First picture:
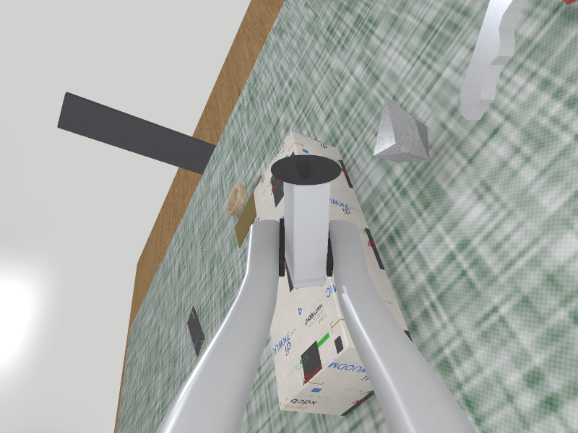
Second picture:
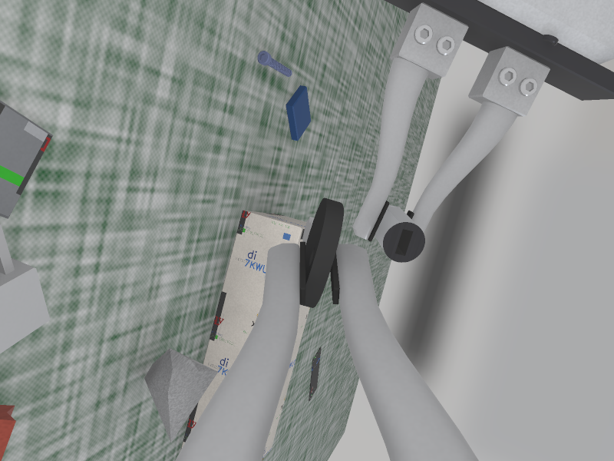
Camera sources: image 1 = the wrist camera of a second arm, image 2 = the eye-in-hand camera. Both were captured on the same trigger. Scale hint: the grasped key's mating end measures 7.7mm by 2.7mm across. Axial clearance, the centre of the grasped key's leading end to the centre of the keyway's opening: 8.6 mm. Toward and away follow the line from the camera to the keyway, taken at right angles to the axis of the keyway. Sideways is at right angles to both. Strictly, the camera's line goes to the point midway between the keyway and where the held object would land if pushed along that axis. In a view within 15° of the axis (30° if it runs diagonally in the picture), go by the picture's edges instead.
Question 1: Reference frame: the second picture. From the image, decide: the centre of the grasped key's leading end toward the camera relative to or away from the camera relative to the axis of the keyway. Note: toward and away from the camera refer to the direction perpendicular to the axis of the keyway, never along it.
toward
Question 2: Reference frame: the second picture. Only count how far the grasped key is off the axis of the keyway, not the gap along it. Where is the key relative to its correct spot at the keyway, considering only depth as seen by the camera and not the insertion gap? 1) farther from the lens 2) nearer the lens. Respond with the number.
2
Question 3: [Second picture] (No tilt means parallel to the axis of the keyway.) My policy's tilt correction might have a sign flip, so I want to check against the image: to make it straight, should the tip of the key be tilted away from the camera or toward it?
The tip should be tilted toward the camera.
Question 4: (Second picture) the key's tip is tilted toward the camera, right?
no
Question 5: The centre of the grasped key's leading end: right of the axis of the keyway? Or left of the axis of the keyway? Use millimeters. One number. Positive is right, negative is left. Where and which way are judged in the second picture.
-22.4
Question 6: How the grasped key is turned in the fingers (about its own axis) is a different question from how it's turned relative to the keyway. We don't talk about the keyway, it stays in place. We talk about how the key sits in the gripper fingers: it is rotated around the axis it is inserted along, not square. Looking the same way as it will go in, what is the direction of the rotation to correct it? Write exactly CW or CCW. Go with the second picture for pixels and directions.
CCW
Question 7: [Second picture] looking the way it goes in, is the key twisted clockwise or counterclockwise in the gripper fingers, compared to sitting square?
clockwise
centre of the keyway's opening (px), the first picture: [305, 169]
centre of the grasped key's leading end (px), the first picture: [470, 117]
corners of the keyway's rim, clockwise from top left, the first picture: [293, 160], [310, 159], [319, 177], [301, 179]
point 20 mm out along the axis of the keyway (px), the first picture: [307, 62]
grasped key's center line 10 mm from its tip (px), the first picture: [488, 64]
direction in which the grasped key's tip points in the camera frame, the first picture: [-0.06, 0.79, 0.61]
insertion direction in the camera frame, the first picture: [0.01, 0.85, 0.52]
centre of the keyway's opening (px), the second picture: [404, 242]
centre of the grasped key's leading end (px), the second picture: [310, 225]
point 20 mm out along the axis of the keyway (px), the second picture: [423, 266]
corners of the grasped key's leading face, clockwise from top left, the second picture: [307, 220], [315, 223], [313, 230], [304, 228]
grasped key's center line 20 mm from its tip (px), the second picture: [314, 239]
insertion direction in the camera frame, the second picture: [-0.06, -0.30, 0.95]
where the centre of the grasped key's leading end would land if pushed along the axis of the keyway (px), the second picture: [308, 217]
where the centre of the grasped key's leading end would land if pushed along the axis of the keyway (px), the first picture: [461, 158]
